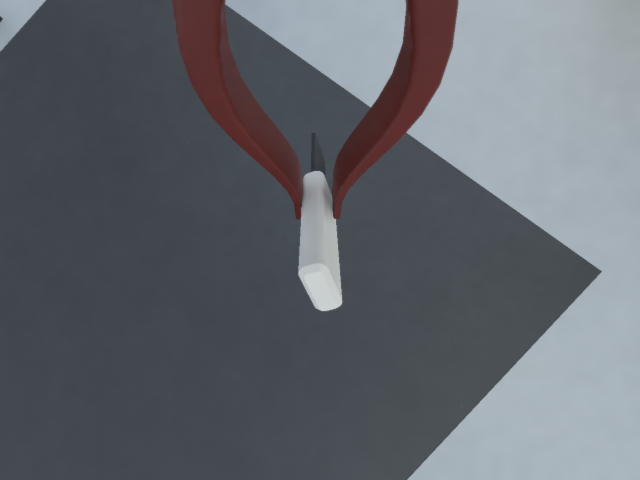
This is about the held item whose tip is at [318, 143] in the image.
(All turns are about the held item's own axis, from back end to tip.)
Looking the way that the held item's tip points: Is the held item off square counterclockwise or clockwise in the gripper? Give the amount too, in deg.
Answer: counterclockwise, 18°
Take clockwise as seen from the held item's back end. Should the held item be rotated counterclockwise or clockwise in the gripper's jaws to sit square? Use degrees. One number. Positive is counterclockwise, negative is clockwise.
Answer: -18
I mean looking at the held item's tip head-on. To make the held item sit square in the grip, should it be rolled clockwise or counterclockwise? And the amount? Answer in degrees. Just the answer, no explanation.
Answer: counterclockwise, 18°
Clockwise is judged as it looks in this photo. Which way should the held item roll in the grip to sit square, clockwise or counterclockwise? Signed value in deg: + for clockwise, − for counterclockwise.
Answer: 18
